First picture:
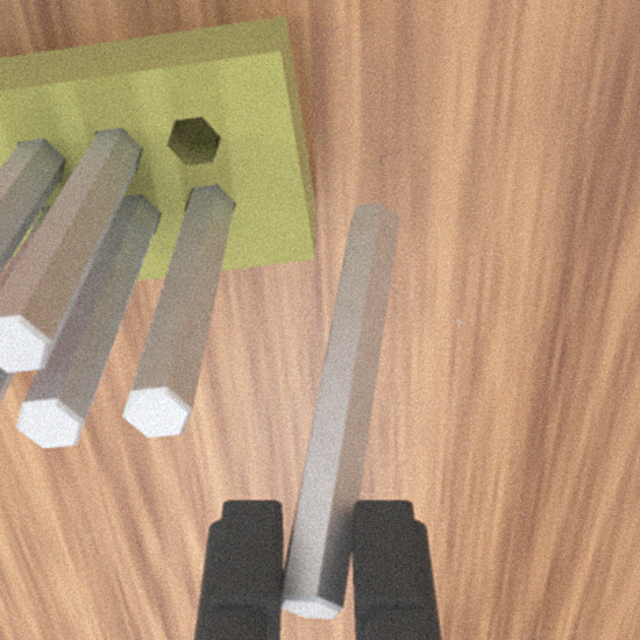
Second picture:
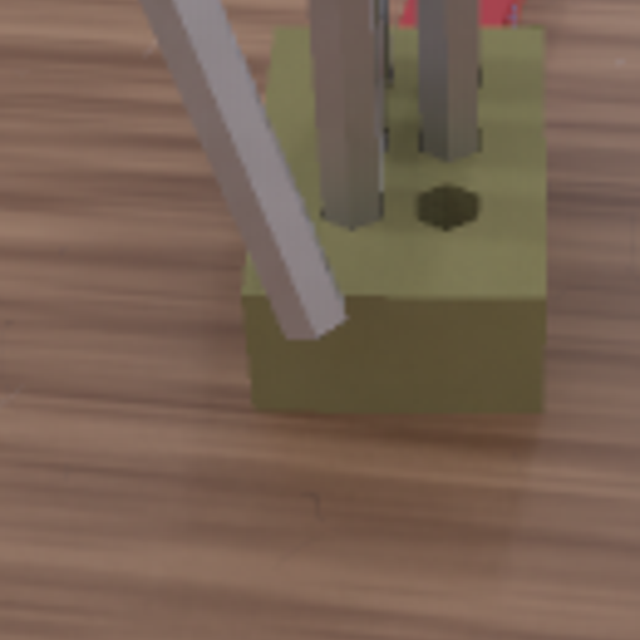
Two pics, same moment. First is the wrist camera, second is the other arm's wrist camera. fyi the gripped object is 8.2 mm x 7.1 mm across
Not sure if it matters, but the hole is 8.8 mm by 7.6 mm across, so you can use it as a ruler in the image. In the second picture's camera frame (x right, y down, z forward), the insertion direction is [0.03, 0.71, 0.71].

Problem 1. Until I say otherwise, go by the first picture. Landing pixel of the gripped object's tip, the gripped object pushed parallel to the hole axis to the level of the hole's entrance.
[373, 199]
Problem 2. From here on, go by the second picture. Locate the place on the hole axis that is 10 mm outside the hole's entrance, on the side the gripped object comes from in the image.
[446, 143]
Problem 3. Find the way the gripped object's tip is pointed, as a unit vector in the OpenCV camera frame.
[0.33, 0.80, 0.50]
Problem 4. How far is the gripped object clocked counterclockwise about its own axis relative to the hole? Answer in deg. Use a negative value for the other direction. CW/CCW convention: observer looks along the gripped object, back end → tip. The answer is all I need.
9
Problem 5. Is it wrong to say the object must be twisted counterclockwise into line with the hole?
Yes
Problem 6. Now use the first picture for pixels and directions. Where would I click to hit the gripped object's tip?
[375, 217]
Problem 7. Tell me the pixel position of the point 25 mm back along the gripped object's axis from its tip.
[353, 349]
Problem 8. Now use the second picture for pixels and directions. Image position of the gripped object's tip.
[316, 323]
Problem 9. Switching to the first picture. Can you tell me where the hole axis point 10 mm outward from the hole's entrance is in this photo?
[185, 168]
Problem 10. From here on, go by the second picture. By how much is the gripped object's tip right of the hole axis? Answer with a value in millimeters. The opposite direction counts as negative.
-15.7
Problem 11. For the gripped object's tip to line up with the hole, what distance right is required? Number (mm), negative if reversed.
15.7
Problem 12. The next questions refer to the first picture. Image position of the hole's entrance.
[194, 141]
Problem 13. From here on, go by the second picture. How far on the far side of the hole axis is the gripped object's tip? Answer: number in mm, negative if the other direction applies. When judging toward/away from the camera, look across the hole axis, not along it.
-25.7
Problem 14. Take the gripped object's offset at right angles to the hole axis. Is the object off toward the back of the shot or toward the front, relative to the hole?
Toward the front
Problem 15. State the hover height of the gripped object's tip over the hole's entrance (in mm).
6.3
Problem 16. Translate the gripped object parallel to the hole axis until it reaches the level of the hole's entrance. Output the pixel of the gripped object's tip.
[319, 363]
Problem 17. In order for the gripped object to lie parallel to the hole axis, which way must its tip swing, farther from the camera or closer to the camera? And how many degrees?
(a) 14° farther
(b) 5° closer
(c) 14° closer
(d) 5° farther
a
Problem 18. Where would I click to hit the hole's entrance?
[447, 207]
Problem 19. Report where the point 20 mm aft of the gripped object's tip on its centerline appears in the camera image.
[252, 172]
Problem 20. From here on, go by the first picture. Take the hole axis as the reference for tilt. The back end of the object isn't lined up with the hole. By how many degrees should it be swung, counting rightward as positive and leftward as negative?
+7°
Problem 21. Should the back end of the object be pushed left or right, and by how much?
Right, 7°
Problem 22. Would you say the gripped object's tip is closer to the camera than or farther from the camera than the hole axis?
Farther
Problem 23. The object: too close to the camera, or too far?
Too far
